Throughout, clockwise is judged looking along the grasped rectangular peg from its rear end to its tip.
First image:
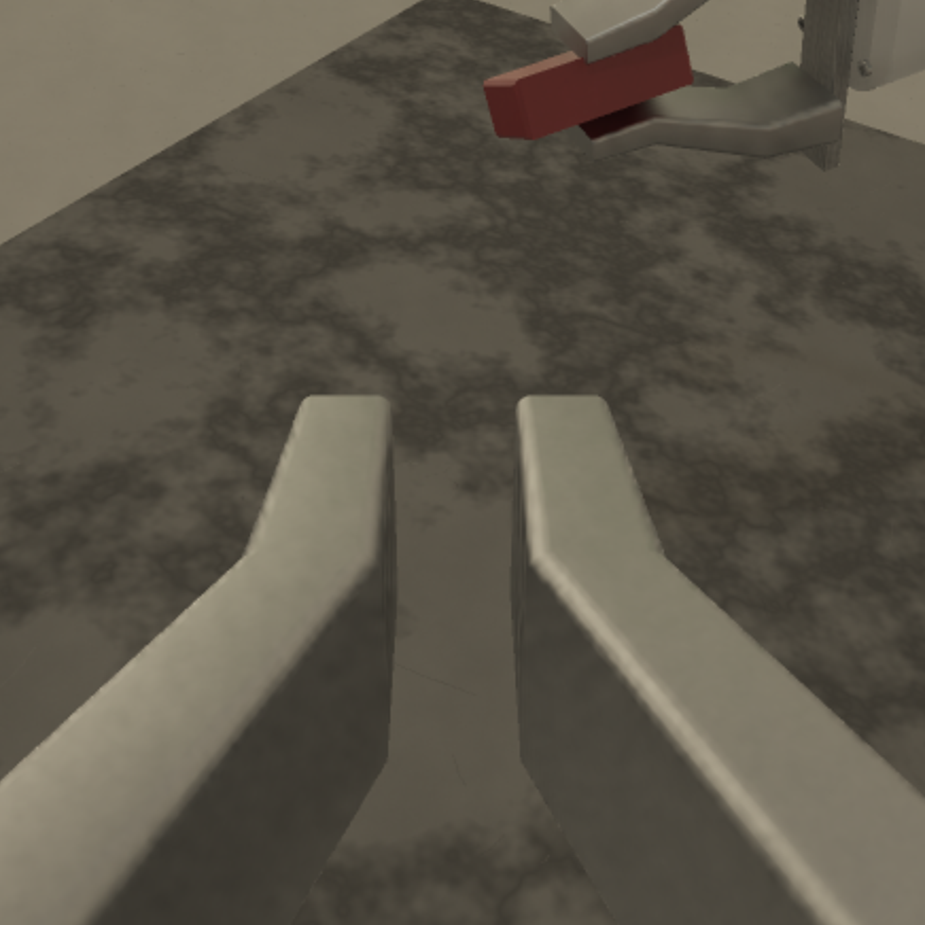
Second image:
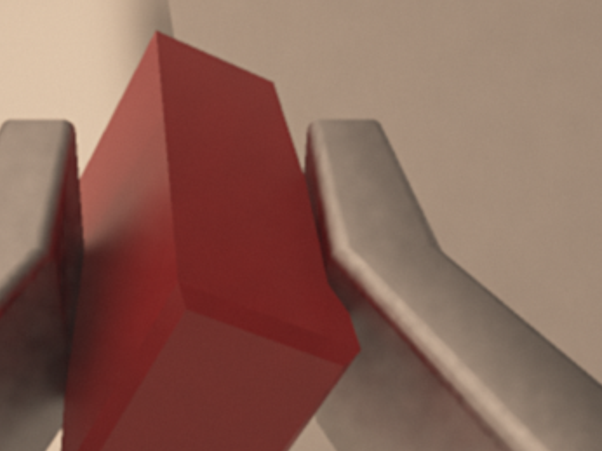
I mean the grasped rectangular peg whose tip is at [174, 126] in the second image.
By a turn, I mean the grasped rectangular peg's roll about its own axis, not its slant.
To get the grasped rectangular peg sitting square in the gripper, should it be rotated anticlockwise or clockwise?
anticlockwise
